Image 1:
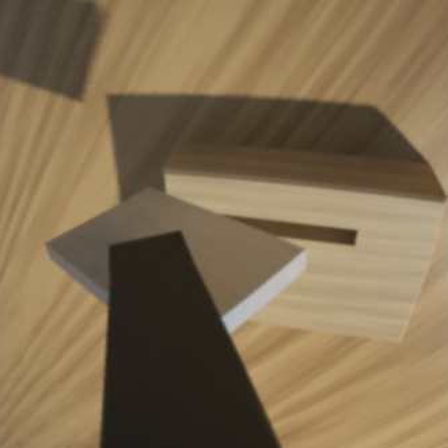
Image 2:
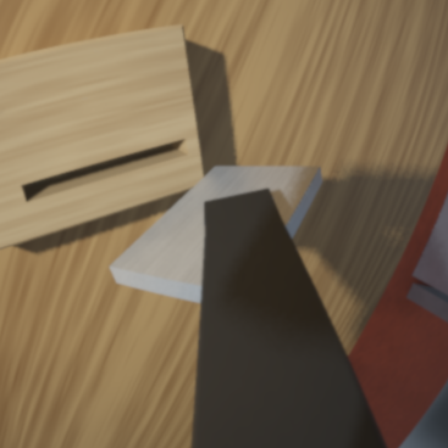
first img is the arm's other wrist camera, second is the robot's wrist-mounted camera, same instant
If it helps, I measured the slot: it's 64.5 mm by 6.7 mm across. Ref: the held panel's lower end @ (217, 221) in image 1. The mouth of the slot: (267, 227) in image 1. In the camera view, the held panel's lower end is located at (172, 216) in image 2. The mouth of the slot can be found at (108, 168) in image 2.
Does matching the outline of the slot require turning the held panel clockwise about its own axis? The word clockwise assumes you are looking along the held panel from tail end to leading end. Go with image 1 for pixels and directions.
yes
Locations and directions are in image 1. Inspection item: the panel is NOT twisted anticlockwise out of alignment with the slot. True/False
False
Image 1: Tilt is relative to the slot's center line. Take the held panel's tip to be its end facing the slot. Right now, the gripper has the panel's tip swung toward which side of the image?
Right
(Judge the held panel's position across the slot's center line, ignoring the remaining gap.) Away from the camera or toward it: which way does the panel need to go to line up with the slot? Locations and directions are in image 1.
away
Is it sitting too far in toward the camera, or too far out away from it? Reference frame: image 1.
Too far in toward the camera
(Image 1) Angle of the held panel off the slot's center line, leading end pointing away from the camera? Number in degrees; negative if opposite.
-13
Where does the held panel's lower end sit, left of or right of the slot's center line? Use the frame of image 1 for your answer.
left
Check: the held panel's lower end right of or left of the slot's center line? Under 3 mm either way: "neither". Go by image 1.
left
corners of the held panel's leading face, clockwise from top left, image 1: (150, 187), (306, 248), (306, 268), (153, 202)
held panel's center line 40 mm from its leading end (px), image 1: (107, 290)
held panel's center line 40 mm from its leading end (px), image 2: (285, 224)
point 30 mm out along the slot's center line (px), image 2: (132, 194)
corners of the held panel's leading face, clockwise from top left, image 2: (108, 266), (214, 166), (218, 180), (116, 282)
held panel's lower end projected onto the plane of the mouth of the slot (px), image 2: (149, 194)
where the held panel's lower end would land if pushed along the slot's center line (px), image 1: (231, 186)
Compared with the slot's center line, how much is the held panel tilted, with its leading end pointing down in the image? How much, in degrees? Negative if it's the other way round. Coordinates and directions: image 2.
9
